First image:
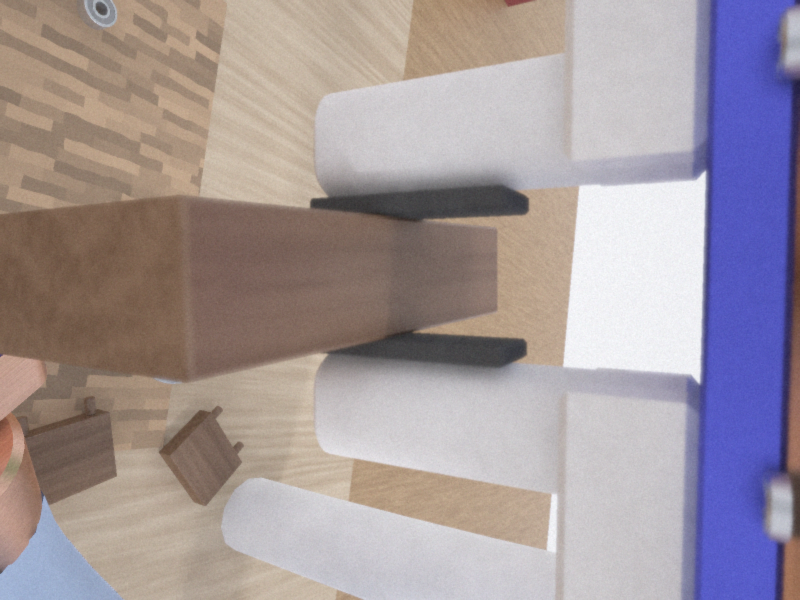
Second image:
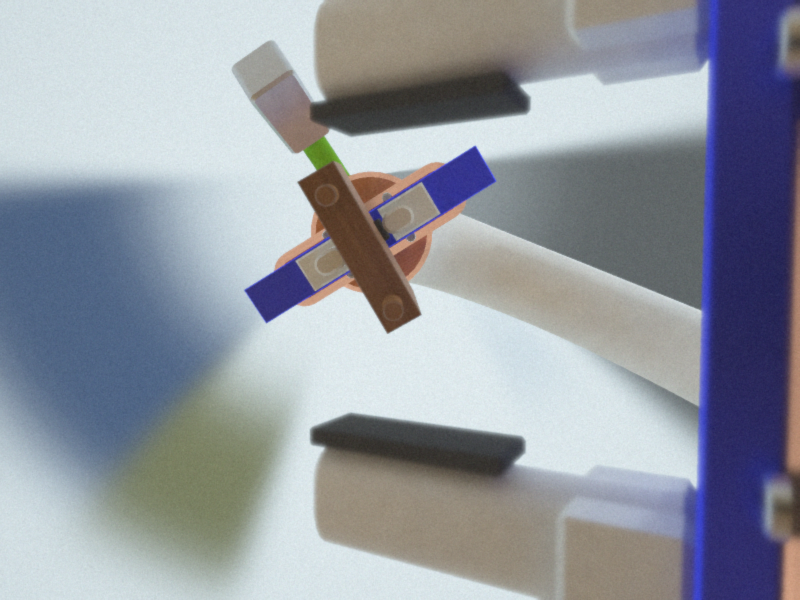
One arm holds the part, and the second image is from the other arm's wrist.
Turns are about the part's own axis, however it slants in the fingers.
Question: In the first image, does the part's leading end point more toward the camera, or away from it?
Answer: away

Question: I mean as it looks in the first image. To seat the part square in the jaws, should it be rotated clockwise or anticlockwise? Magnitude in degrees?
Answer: clockwise, 2.1°
